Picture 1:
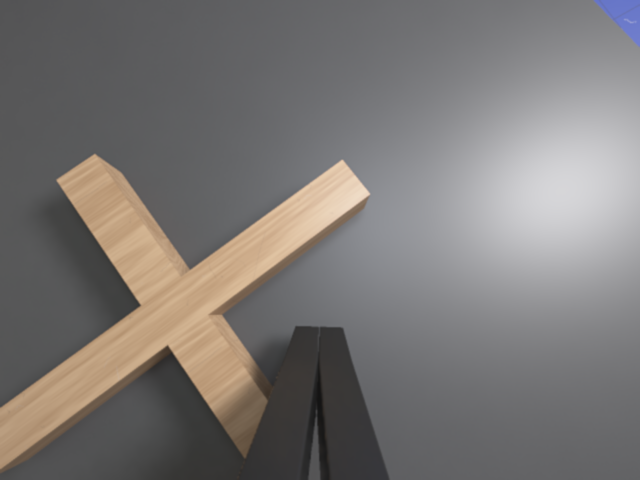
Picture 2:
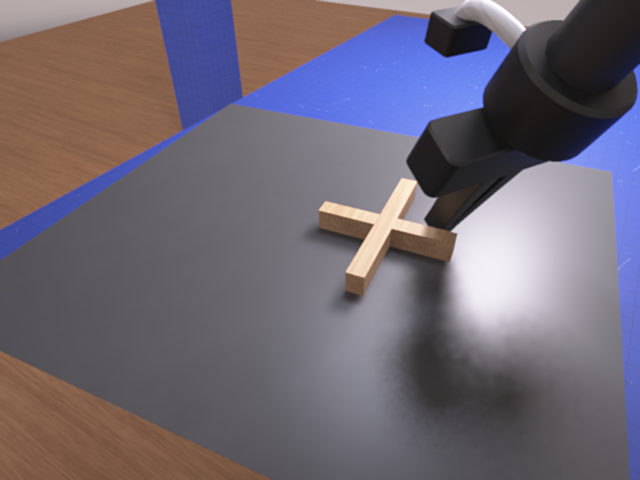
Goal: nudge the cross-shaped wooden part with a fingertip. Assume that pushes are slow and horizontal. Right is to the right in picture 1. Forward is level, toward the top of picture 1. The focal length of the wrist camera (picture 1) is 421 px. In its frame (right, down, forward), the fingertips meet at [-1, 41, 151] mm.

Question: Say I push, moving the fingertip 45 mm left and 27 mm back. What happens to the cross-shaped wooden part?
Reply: It slides, and turns clockwise by about 35° (seen from above).

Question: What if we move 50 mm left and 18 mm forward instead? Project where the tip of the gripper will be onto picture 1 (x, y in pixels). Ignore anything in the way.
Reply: [182, 301]

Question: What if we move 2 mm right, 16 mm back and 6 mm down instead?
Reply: [324, 398]
